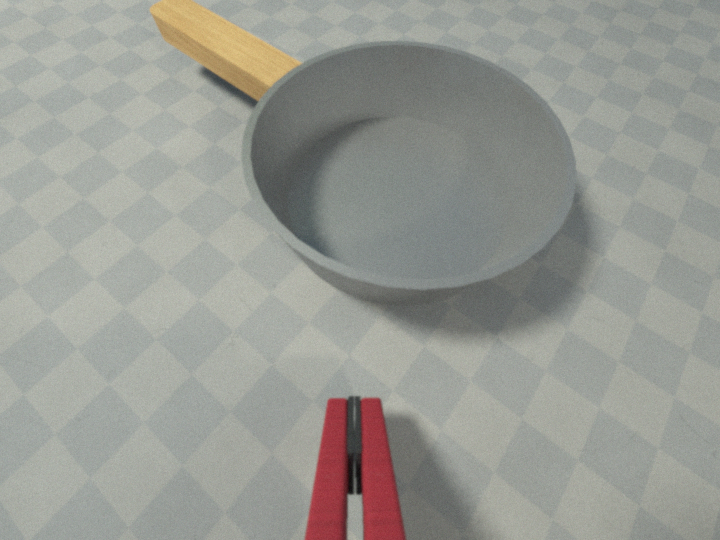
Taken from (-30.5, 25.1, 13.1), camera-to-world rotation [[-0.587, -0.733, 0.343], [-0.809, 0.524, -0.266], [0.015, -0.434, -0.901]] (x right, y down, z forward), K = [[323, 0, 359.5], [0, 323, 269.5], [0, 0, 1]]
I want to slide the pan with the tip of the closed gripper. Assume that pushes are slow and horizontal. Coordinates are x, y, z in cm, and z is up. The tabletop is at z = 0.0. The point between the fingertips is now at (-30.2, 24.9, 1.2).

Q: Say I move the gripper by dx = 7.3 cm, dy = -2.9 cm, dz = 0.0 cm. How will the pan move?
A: It slides, and turns clockwise by about 15° (seen from above).

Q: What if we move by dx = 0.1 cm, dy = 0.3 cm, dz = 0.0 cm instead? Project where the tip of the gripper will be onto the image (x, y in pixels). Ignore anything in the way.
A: (346, 417)
